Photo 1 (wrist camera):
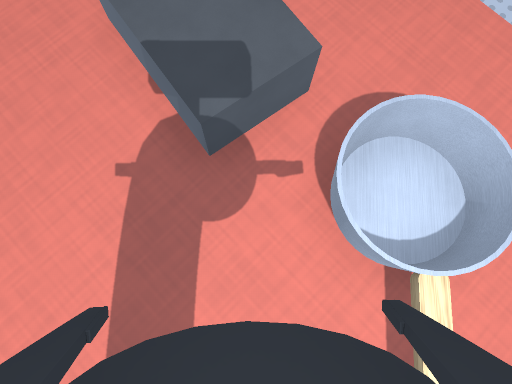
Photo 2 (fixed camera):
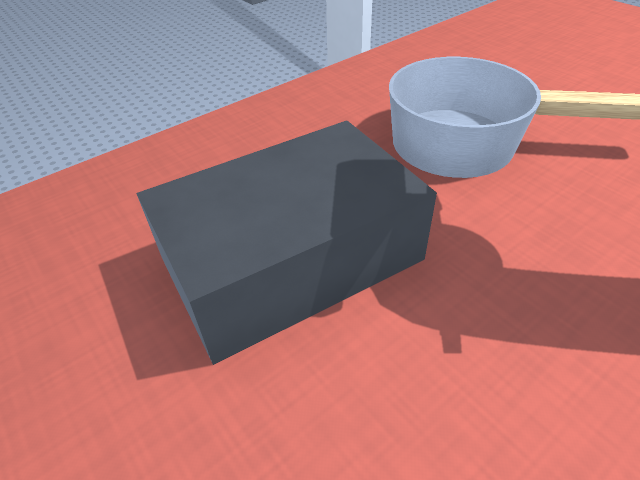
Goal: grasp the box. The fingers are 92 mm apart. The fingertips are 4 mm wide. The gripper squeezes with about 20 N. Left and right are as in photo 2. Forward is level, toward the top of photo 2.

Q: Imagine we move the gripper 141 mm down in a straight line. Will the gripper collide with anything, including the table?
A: No.
